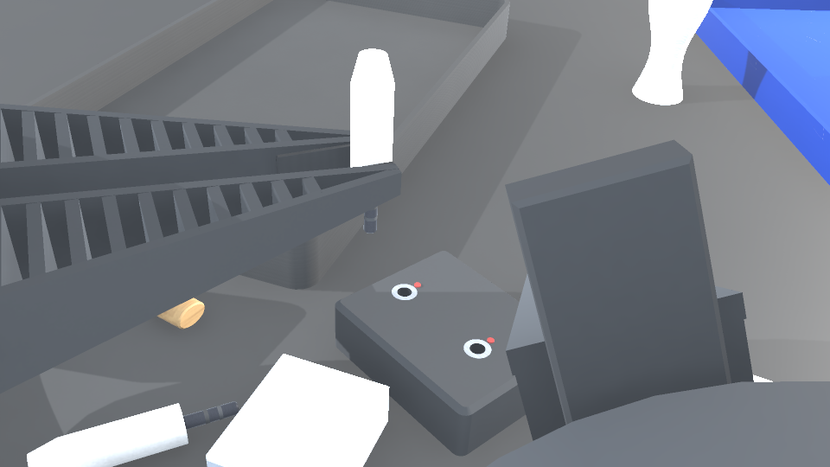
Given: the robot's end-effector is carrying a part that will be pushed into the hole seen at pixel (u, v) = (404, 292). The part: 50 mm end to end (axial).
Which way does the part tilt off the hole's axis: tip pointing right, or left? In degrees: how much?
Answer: 0 degrees
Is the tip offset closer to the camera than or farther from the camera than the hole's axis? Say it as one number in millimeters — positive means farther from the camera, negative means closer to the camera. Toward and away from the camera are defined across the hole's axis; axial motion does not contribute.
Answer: -4.4
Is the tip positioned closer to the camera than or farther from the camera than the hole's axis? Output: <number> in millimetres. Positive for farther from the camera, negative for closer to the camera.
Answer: -4.4
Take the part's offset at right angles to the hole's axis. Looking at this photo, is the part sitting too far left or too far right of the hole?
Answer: It's sitting too far left.
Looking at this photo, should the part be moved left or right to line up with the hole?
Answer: It should be moved right.
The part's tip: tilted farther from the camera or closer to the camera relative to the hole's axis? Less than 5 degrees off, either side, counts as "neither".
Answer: neither
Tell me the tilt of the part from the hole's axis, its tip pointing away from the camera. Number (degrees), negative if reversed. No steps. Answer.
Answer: 0
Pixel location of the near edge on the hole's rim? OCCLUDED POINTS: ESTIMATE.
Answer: (404, 296)
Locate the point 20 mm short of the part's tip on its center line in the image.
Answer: (371, 165)
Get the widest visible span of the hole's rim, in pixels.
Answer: 15
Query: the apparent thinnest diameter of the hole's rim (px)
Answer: 9
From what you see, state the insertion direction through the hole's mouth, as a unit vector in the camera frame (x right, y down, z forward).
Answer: [-0.05, 0.82, 0.57]
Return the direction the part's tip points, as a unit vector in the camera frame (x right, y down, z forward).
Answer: [-0.05, 0.82, 0.57]
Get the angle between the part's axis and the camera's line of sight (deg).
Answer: 55
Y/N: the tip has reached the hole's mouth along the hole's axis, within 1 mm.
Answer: No
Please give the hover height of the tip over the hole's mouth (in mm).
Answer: 24.0
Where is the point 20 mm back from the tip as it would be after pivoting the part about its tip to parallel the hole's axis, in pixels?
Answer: (371, 165)
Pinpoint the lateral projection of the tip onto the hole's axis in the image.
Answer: (407, 222)
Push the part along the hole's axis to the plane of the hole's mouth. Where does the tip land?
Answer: (369, 300)
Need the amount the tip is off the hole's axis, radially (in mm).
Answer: 10.9
